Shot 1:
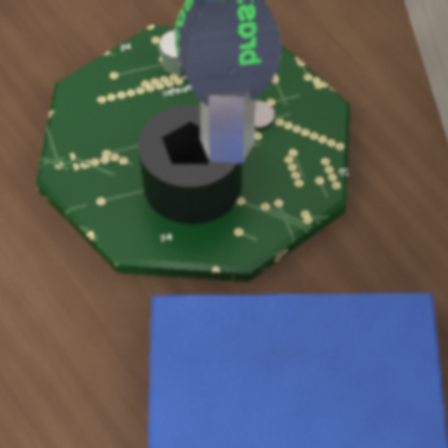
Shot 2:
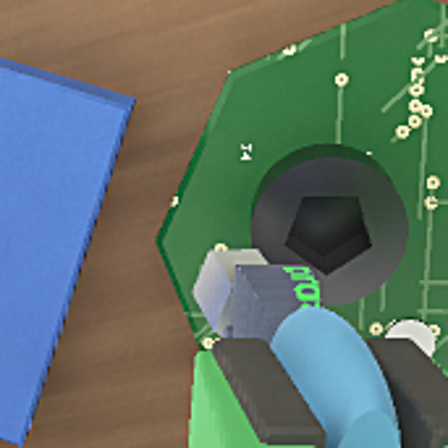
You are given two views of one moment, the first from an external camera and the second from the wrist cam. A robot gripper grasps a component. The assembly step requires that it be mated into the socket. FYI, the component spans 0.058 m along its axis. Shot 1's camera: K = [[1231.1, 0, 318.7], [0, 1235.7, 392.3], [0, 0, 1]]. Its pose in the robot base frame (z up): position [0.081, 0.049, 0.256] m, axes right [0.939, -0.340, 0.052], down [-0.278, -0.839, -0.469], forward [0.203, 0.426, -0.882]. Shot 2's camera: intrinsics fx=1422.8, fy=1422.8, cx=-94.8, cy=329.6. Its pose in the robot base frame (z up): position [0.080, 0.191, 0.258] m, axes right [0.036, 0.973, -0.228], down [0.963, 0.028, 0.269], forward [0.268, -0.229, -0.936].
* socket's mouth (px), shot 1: (190, 144)
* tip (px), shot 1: (227, 149)
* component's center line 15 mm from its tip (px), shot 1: (227, 79)
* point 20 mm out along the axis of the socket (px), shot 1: (185, 73)
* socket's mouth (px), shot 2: (328, 232)
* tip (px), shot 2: (230, 279)
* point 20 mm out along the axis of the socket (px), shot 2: (337, 266)
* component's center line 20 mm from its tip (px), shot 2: (267, 335)
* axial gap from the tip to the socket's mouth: 12.1 mm
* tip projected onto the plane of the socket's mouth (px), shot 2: (231, 258)
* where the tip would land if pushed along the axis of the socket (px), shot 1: (228, 189)

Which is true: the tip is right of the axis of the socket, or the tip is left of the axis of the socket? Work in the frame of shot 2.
left

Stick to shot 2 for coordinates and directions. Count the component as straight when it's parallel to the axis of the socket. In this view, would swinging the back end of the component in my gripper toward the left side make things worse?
No

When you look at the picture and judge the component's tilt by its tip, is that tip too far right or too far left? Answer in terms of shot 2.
The tip is too far left.

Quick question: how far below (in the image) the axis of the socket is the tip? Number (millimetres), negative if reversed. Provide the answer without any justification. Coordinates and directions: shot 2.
4.2

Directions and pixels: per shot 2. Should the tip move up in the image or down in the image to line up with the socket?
up

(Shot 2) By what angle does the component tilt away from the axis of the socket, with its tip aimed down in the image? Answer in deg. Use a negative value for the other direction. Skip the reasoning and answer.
-5

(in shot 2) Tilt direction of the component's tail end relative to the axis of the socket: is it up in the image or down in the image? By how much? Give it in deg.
5 deg down

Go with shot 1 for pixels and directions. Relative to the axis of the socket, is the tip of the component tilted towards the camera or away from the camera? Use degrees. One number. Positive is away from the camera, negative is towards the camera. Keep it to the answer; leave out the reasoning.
-14

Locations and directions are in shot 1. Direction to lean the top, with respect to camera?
Toward the camera.
